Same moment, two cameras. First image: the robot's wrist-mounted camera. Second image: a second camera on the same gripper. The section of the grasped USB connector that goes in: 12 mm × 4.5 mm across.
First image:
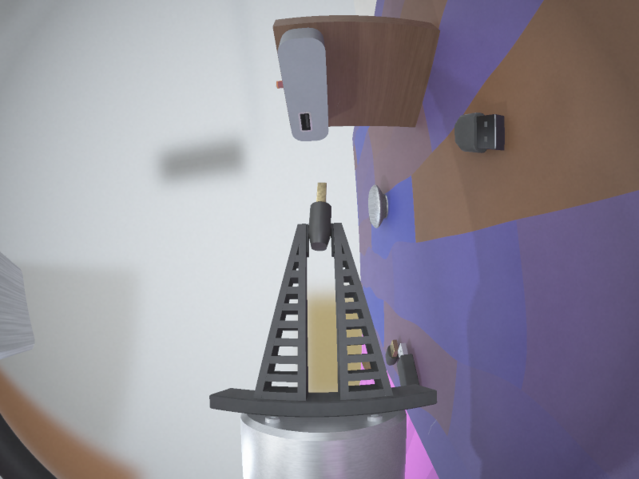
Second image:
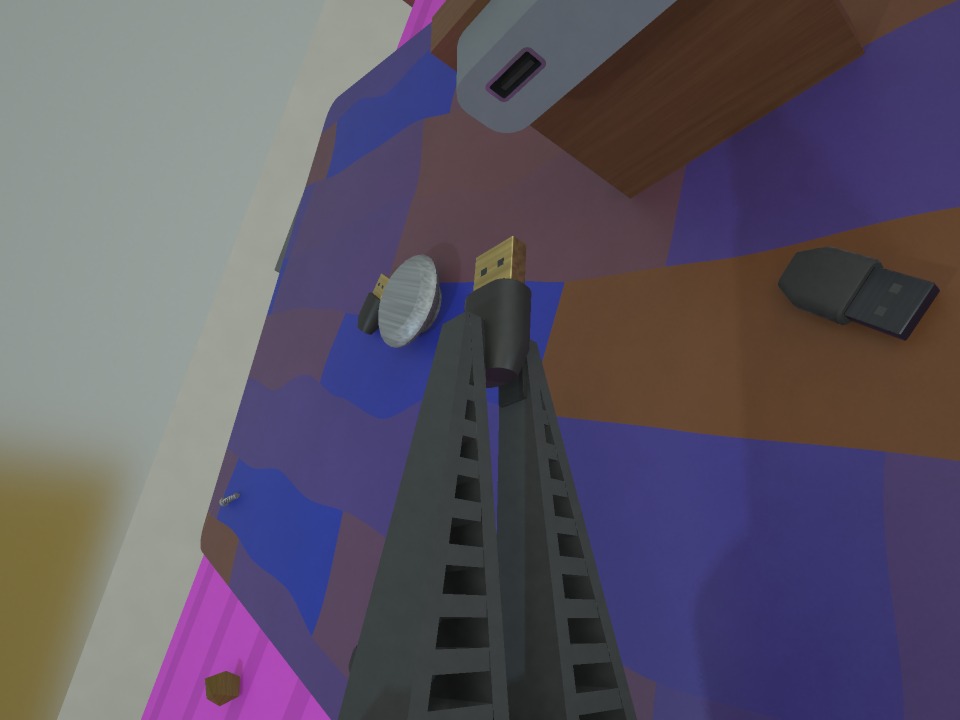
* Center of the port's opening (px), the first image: (305, 122)
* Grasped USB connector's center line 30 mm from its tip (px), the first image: (319, 243)
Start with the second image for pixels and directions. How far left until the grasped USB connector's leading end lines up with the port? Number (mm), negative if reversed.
-4.7
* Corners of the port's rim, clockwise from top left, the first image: (299, 113), (309, 113), (310, 130), (302, 130)
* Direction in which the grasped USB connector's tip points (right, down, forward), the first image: [0.06, -0.92, 0.39]
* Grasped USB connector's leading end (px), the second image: (500, 251)
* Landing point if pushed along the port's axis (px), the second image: (497, 129)
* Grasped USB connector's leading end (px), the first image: (322, 188)
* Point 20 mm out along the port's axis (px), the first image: (305, 146)
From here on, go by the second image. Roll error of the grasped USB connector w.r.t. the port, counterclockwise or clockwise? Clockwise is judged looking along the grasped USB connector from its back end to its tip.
Clockwise
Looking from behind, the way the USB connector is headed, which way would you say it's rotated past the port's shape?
Clockwise.
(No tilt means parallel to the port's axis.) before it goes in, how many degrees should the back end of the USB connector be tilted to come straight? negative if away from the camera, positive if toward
-2°
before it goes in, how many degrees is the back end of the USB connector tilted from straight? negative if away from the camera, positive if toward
+2°
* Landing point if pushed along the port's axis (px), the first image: (320, 139)
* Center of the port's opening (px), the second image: (515, 75)
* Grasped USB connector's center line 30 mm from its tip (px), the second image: (493, 370)
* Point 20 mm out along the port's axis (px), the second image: (518, 140)
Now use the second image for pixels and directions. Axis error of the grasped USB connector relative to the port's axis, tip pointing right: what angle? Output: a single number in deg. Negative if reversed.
4
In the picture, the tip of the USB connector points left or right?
right
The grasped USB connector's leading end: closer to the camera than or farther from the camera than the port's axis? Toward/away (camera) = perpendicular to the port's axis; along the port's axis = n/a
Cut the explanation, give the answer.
Farther
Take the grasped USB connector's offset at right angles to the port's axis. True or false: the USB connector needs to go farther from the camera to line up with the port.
False
